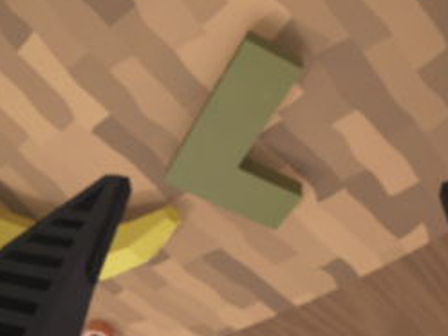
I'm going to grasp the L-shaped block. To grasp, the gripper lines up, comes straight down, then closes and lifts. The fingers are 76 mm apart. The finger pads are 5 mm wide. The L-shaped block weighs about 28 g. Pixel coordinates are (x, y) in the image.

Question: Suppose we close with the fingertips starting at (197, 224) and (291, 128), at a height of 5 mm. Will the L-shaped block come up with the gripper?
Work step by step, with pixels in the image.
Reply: Way in: clear.
The fingers overlap it by 5 mm from their tips.
Width at the pads: 26 mm
Once gripped, the pads press on it about 10° from head-on.
Weight: about 28 g
Center of mass: (237, 145), 23 mm horizontally from the middle of where it's gripped
The pads can hold that.
Answer: Yes
